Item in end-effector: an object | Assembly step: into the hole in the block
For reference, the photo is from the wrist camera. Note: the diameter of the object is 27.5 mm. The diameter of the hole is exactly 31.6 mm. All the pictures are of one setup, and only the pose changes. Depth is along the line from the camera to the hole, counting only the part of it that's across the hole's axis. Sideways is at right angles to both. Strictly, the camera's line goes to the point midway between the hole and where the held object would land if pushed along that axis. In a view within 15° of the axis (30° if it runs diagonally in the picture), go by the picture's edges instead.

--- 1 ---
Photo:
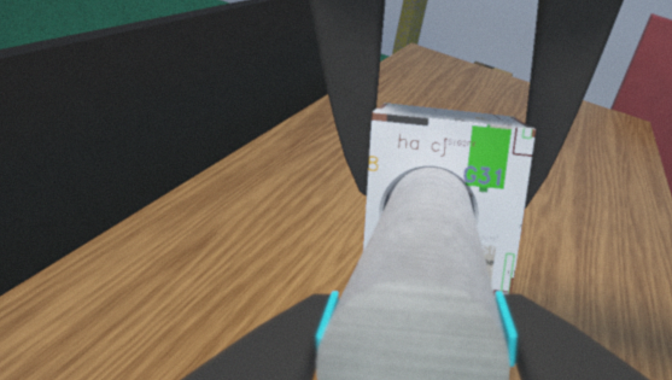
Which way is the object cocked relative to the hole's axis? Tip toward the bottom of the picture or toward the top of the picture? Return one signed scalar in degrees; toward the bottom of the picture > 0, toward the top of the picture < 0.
2.0
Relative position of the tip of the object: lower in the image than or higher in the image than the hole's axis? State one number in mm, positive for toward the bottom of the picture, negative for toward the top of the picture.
-2.8

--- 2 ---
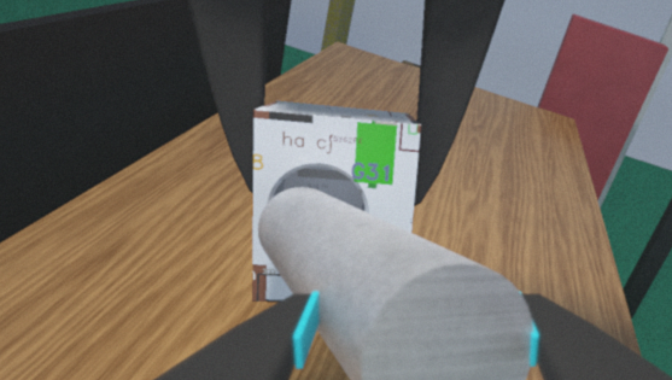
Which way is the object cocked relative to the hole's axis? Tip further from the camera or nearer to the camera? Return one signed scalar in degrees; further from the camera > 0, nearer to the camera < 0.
11.0
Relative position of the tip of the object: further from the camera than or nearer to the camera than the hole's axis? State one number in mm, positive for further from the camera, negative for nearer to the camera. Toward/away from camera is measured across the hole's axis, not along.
4.6

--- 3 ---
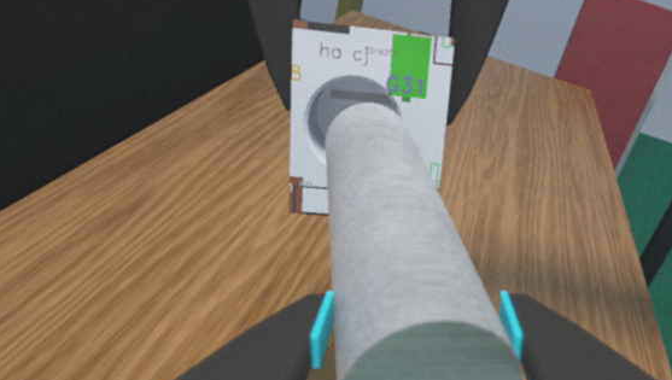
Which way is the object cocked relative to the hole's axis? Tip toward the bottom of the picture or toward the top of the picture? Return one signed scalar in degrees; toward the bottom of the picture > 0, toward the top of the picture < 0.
-8.8
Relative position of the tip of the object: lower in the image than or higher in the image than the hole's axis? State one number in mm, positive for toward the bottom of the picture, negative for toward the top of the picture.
3.9

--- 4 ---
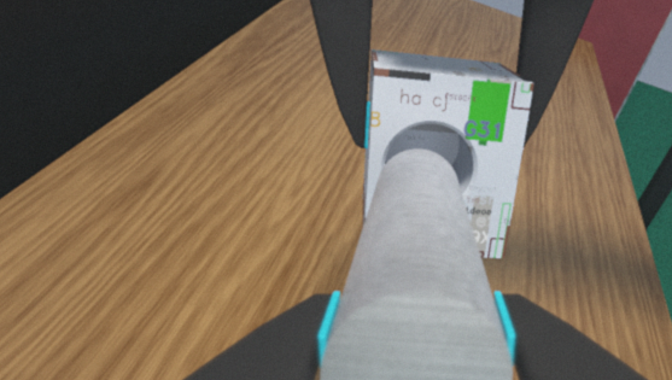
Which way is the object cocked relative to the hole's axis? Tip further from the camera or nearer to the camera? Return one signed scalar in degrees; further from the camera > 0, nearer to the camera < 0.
7.2
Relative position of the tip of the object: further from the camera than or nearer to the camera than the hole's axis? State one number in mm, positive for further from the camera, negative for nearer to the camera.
2.1

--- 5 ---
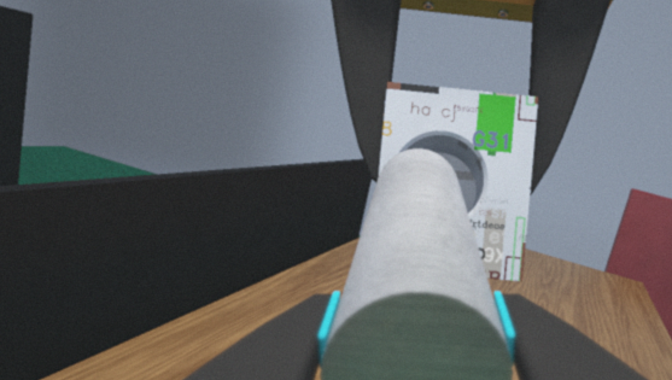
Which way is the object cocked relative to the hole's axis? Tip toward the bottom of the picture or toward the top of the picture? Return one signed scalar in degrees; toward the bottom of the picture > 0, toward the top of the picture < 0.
-20.5
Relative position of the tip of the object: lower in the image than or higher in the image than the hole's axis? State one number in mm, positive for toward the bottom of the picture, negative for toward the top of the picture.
5.0

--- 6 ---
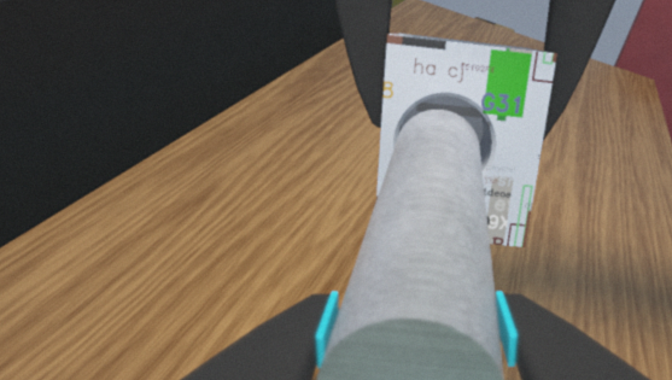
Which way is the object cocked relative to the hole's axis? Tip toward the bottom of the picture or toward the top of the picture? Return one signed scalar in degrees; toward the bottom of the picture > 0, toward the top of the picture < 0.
-6.0
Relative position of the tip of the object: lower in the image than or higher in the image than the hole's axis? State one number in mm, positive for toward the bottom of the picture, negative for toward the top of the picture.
1.4

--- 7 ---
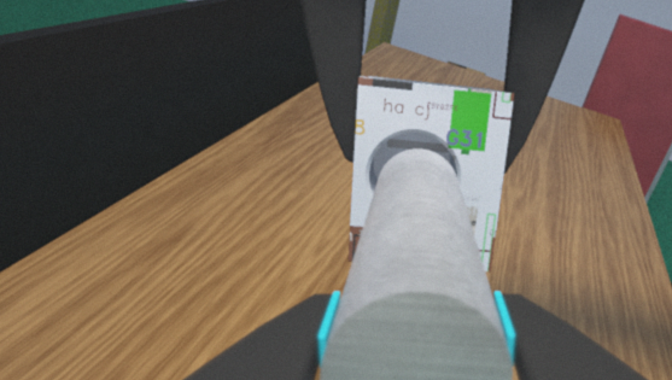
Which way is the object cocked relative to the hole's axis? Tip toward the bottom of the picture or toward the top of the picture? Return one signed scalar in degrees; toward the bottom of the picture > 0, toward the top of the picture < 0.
-2.1
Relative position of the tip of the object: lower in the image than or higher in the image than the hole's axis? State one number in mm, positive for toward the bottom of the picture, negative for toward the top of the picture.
1.8
